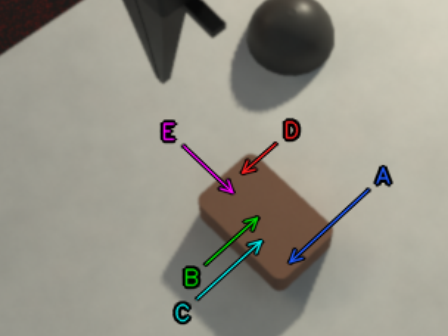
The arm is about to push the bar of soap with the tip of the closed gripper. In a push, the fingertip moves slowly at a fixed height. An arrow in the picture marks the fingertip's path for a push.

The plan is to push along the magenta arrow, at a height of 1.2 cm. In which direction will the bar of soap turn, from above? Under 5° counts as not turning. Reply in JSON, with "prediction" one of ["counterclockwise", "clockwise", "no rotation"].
{"prediction": "no rotation"}
